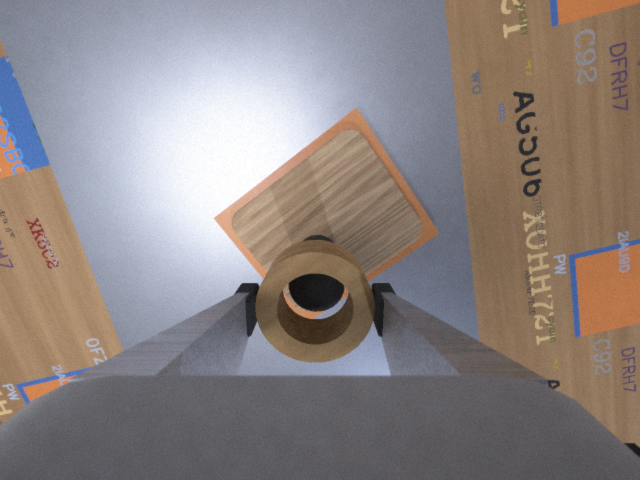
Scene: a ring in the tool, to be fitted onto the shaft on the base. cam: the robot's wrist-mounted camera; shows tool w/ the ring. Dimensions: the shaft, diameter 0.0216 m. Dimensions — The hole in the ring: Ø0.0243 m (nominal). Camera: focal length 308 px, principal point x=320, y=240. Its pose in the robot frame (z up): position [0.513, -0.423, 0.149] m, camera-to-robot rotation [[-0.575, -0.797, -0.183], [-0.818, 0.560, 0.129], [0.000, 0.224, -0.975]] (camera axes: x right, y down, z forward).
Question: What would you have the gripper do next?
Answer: It's lined up and straight, so push it straight on.

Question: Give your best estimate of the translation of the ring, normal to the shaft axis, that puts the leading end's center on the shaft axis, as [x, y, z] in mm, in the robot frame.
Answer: [-0.4, 0.0, 0.0]

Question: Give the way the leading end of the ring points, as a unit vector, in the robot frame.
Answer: [0.00, 0.00, -1.00]

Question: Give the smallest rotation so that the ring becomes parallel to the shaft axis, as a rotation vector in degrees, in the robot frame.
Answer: [0, 0, 0]

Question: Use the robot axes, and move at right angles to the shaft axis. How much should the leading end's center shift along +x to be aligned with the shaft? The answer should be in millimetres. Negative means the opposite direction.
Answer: -0.4
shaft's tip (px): x=316, y=285
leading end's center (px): x=315, y=289
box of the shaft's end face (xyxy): [288, 258, 344, 311]
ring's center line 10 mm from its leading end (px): x=315, y=300
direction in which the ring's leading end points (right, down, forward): [0.00, -0.22, 0.97]
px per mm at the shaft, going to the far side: 2.5
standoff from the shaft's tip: 4.0 mm
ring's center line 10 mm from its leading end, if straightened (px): x=315, y=300
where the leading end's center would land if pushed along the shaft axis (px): x=316, y=285
